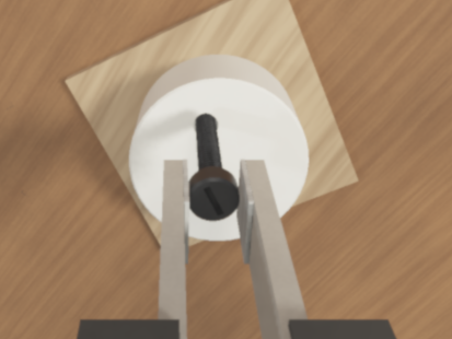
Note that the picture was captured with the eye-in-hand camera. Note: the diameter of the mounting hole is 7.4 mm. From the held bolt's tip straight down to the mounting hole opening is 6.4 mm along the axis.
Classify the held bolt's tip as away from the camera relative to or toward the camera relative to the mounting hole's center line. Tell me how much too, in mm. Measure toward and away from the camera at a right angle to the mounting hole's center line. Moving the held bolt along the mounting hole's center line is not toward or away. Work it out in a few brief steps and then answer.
Tip at [205, 122], mounting hole at [205, 125]
Gap along the axis ≈ 6.4 mm
Pushed straight in, it lands at [205, 114]
Its miss has a component of 11.4 px toward the camera
Scale that way ≈ 3.27 px/mm
Offset = 11.4 / 3.27 = 3.5 mm
So: 3.5 mm toward
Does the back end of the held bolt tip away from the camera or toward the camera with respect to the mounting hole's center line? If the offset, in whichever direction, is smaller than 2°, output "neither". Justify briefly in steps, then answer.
If it were straight, the held bolt would be seen about 21° from end-on
It's seen about 25° from end-on
Its back end leans 25 - 21 = 4° away from the camera, so its tip points toward the camera
So: away
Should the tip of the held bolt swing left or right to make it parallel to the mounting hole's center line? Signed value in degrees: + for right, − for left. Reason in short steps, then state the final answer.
Tip at [205, 122]
30 mm back along its center line: [211, 177]
If it were straight, that would be at [206, 168]
The difference has a component of 5.1 px right
At about 4.33 px/mm, that's 5.1 / 4.33 = 1.2 mm
Its back end leans asin(1.2 / 30) = 2° that way, so its tip points left
So: 2
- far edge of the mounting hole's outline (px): [205, 137]
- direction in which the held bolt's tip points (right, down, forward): [0.00, -0.52, 0.86]
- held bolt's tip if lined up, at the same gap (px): [205, 133]
